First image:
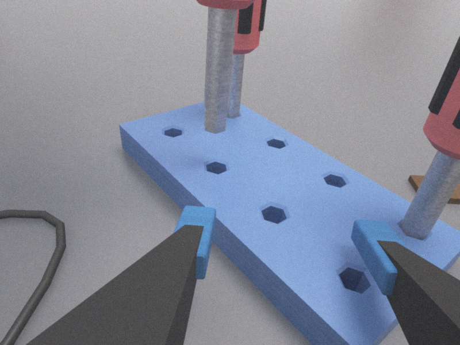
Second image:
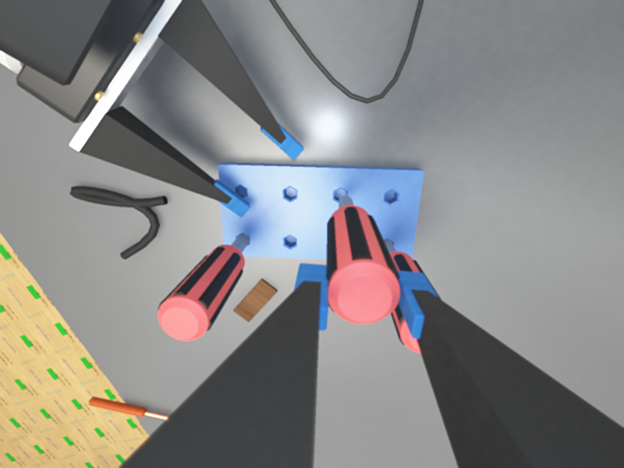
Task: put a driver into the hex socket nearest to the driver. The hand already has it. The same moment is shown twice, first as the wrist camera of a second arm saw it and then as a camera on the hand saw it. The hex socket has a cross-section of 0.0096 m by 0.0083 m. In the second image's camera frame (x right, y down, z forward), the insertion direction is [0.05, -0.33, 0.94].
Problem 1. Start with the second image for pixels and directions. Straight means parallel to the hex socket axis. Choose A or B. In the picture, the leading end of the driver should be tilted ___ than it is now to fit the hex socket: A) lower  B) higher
A
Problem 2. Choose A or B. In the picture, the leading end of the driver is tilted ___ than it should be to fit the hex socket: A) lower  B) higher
B
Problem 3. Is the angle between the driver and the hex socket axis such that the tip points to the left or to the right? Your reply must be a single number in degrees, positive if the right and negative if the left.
0
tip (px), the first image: (214, 128)
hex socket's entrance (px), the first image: (216, 165)
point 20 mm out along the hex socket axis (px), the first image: (218, 123)
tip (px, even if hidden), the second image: (345, 201)
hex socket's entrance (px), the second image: (340, 195)
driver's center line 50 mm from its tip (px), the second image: (350, 227)
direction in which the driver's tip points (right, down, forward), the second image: [0.05, -0.35, 0.93]
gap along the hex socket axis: 16 mm
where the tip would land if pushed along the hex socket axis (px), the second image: (344, 196)
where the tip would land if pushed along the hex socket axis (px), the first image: (213, 162)
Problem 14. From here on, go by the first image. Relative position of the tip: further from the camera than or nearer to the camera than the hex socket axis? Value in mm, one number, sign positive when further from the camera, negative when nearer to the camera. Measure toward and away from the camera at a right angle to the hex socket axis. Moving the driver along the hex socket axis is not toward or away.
2
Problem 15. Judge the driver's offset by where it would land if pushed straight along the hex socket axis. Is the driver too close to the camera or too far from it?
Too far
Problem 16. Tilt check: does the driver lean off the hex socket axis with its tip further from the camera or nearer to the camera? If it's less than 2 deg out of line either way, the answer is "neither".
neither
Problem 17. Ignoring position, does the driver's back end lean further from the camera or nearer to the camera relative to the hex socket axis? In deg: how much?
further, 1 deg
